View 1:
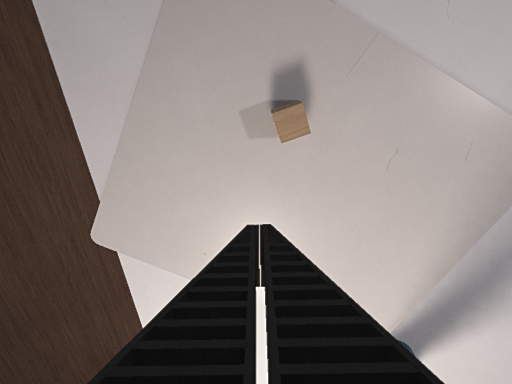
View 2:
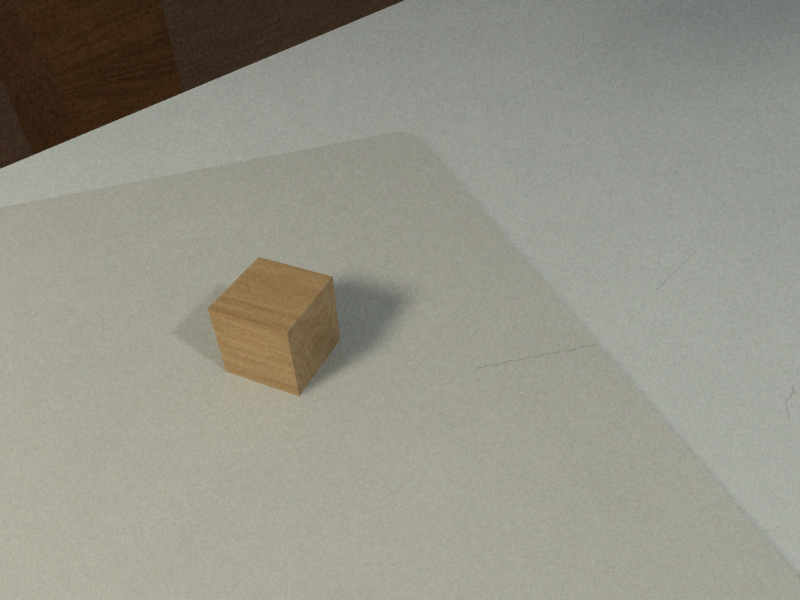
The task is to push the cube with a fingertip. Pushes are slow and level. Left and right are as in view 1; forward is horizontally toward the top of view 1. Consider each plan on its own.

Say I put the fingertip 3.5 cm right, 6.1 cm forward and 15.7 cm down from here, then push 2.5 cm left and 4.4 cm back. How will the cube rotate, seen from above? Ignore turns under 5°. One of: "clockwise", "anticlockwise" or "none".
anticlockwise

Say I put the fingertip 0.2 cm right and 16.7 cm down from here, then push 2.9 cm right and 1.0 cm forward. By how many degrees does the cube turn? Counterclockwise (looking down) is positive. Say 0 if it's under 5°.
53

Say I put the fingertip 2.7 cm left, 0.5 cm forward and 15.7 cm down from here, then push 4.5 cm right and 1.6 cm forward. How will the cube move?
It slides, and turns clockwise by about 20° (seen from above).

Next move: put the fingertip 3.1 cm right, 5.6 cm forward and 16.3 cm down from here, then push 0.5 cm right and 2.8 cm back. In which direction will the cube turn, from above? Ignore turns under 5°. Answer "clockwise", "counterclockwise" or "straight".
clockwise

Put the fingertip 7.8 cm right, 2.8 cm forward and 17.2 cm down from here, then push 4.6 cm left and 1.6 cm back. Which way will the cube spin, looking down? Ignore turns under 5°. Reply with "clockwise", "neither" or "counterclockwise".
clockwise

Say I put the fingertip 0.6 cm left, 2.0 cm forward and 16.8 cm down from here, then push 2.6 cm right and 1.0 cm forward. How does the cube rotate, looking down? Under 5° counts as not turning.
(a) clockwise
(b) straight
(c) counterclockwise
a

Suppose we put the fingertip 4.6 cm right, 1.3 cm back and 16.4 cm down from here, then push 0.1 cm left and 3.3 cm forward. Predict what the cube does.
It slides, and turns counterclockwise by about 30° (seen from above).
